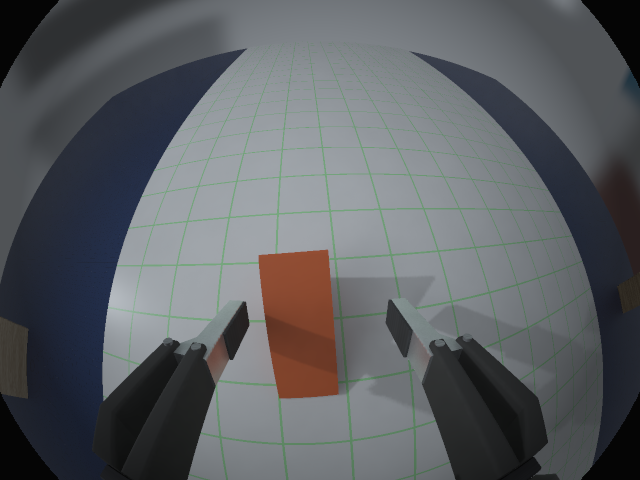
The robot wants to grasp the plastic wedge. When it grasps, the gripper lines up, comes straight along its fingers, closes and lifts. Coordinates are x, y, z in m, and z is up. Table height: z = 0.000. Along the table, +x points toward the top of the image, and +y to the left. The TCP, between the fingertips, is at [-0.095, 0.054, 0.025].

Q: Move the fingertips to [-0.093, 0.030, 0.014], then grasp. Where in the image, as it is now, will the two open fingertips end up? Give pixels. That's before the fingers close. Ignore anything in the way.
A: [288, 315] and [414, 309]

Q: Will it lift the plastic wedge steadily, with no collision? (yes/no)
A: no

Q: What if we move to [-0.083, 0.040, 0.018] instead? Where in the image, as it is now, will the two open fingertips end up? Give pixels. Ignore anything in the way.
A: [272, 299] and [400, 295]

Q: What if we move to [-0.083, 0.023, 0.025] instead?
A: [298, 296] and [427, 290]

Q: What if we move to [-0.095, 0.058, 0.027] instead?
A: [239, 312] and [380, 311]

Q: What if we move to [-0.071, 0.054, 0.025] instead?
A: [251, 276] and [383, 275]

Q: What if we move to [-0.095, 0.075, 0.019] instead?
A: [221, 312] and [351, 314]

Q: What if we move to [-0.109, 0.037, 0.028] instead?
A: [271, 338] and [415, 331]
